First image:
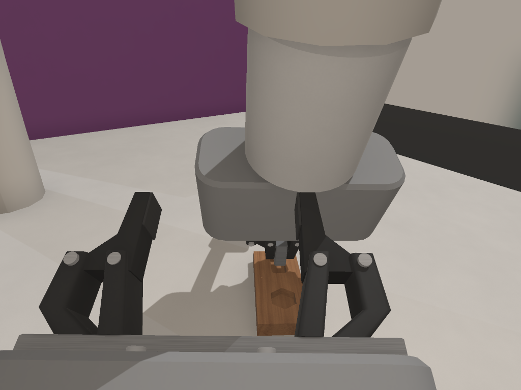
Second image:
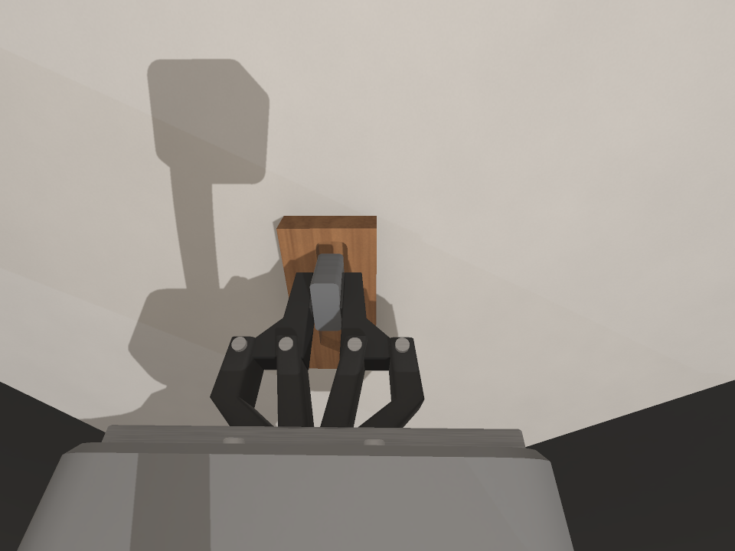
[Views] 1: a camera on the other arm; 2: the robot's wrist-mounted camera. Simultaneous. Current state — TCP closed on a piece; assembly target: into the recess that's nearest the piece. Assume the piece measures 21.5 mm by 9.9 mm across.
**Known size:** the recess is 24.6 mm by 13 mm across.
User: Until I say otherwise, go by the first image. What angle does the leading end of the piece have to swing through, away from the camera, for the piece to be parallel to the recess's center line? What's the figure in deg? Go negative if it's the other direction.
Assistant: 0

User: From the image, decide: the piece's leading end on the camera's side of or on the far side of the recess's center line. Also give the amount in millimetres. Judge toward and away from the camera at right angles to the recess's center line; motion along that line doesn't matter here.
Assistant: 0 mm
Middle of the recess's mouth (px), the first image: (277, 263)
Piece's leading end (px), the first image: (278, 257)
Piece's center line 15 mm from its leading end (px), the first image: (280, 244)
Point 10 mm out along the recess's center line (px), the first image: (278, 255)
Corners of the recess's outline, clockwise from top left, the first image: (269, 255), (283, 255), (286, 273), (271, 273)
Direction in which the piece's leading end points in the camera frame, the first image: [-0.04, 0.89, 0.46]
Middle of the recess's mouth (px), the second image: (333, 267)
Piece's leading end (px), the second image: (332, 276)
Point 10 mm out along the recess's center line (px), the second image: (330, 280)
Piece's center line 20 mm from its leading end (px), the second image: (326, 307)
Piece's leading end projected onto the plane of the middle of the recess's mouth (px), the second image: (334, 267)
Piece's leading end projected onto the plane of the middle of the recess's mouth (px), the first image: (278, 263)
